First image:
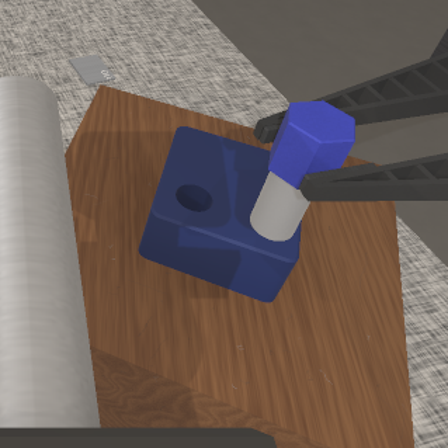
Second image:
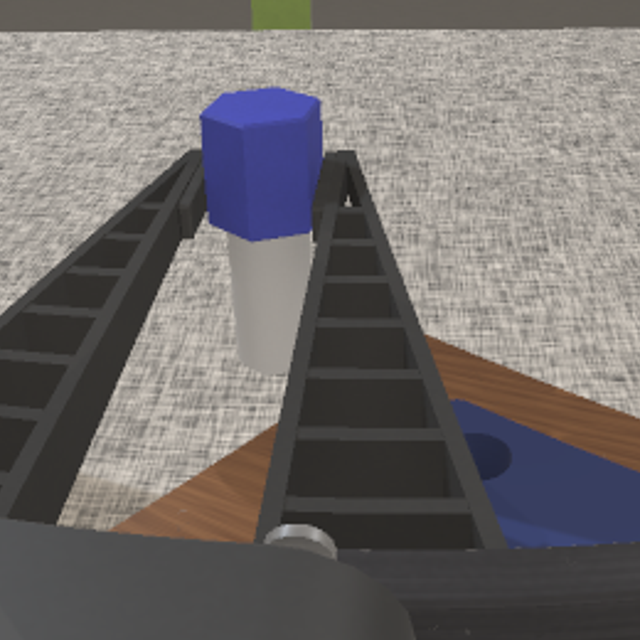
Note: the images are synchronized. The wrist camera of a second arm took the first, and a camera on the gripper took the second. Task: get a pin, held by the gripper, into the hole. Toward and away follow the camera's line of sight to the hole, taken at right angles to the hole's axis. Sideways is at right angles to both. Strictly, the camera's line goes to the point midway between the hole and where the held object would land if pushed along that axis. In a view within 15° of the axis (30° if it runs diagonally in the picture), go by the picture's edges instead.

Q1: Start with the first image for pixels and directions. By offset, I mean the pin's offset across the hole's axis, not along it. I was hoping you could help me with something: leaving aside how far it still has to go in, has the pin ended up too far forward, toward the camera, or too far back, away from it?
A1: forward

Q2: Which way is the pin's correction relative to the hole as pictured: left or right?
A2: Left

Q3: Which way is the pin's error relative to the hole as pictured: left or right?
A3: Right

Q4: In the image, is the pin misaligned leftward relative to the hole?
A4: No
